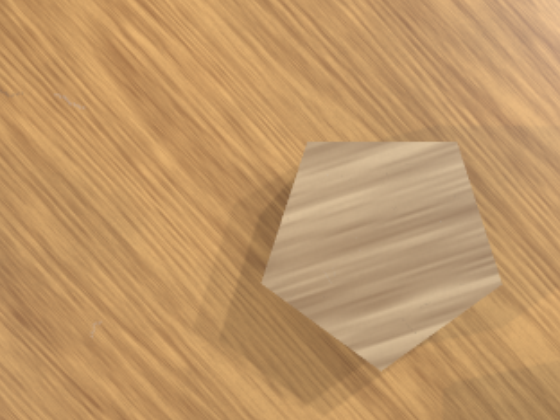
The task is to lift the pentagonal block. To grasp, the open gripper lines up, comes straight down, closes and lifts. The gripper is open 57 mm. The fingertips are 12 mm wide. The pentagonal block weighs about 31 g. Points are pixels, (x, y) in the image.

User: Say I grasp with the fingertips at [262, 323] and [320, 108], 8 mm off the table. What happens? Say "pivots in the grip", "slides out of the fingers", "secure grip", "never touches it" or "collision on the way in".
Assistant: secure grip
